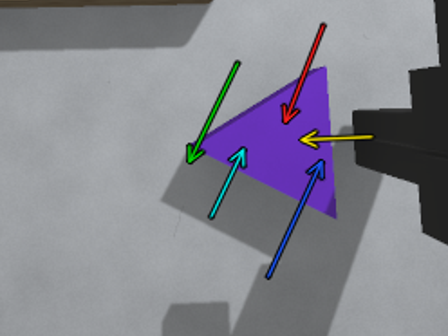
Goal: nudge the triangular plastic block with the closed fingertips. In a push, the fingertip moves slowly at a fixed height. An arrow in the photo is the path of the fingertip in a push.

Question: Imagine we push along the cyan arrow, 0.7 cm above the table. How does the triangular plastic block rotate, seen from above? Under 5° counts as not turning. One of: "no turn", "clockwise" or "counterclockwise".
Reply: clockwise
